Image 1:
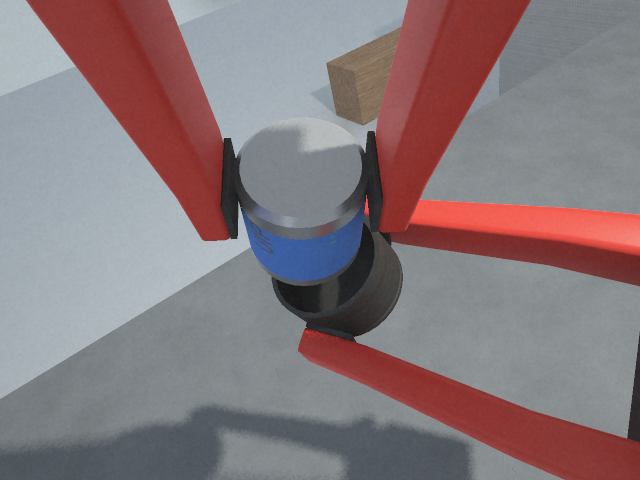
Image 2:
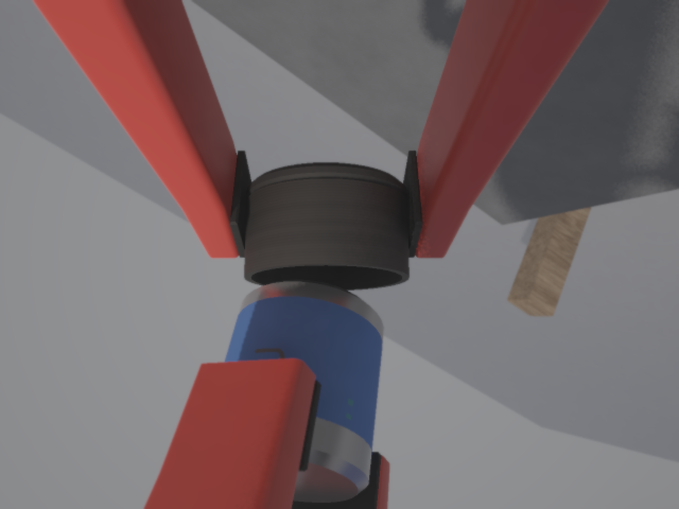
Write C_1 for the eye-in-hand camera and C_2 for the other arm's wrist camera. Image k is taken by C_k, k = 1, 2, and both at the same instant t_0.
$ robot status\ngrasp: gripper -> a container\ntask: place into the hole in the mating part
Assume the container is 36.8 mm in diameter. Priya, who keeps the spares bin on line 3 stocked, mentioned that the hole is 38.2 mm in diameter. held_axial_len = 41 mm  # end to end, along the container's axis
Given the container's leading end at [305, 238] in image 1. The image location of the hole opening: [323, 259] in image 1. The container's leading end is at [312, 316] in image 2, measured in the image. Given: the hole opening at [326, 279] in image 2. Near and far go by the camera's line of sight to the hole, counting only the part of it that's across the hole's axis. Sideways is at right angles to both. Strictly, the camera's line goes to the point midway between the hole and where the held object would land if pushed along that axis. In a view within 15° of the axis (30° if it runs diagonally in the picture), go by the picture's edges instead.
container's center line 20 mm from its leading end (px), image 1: [303, 206]
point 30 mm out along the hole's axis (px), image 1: [277, 219]
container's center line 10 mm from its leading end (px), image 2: [306, 351]
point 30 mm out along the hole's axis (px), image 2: [326, 401]
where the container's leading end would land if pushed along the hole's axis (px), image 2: [313, 281]
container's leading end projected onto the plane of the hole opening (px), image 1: [318, 249]

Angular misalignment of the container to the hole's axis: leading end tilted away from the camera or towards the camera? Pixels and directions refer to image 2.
away

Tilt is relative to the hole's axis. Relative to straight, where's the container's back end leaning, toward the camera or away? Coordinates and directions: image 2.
It's leaning toward the camera.

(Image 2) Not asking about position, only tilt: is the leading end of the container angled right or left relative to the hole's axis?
right

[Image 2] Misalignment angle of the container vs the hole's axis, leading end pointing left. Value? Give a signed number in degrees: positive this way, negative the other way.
-8.8

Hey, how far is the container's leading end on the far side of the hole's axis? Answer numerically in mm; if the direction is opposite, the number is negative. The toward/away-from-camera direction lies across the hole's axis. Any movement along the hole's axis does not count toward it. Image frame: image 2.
3.4

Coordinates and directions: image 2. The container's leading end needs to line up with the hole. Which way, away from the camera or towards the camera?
towards

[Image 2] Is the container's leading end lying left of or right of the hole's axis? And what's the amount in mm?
3.5 mm left

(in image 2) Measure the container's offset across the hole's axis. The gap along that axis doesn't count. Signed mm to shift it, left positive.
-3.5 mm
